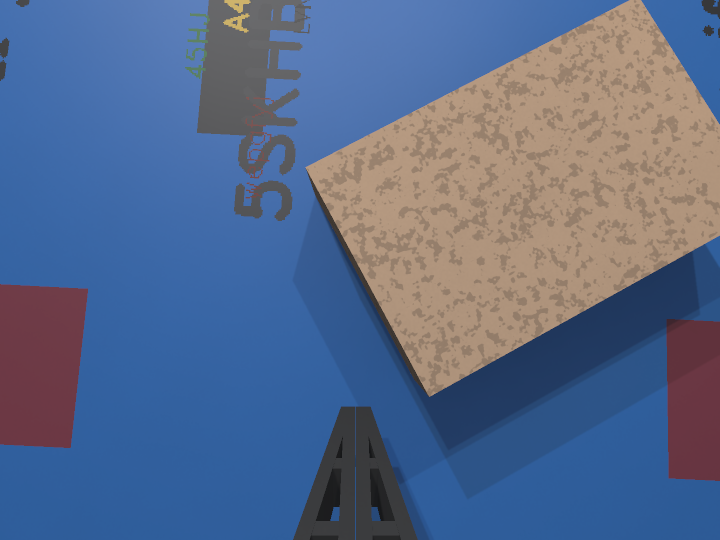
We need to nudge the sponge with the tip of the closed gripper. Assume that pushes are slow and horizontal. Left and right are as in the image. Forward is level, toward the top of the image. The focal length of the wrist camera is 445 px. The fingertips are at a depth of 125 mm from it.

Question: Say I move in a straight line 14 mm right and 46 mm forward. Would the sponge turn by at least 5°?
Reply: Yes

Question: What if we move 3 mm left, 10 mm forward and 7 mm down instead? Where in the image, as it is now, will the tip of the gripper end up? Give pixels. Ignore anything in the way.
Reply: [344, 379]
